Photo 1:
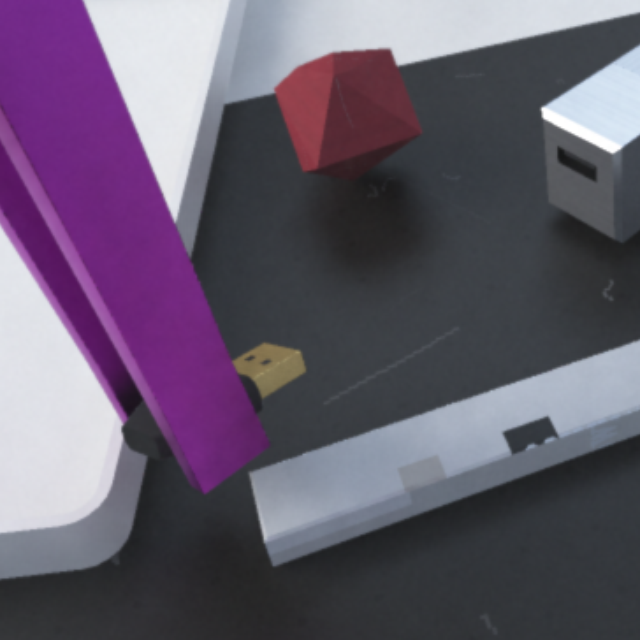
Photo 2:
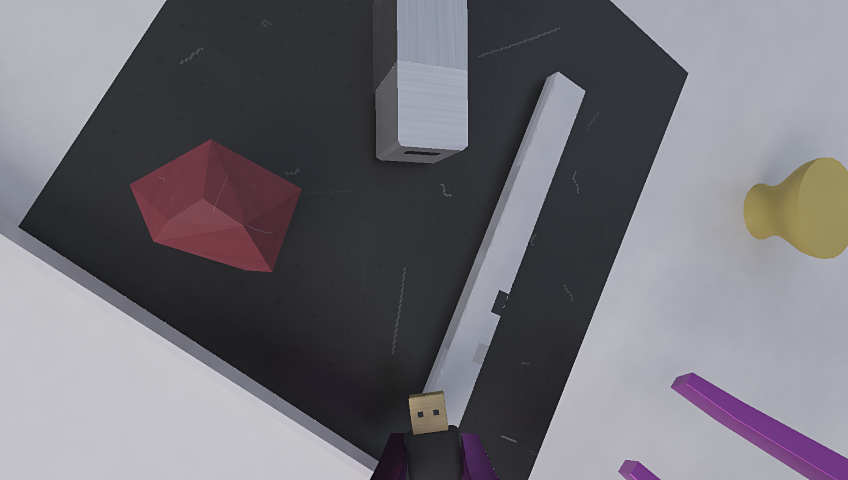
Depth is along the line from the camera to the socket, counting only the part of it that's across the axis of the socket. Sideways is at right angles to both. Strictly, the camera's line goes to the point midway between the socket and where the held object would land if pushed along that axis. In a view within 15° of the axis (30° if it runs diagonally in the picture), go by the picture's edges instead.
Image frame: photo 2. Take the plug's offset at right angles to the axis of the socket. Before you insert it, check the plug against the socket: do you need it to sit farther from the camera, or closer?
Farther
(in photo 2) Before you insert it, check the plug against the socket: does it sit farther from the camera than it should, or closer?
Closer
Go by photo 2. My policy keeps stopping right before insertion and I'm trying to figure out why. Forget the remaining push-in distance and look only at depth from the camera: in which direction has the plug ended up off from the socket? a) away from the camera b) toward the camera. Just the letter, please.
b
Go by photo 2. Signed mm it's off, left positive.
-1 mm
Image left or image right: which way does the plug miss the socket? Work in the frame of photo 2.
Image right
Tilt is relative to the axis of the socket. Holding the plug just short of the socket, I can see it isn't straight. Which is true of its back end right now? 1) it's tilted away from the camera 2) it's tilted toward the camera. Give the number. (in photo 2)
2
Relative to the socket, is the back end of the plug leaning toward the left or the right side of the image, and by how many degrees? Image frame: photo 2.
Toward the right side, 7 degrees
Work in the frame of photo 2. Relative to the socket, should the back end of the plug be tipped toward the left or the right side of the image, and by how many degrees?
Toward the left side, 7 degrees
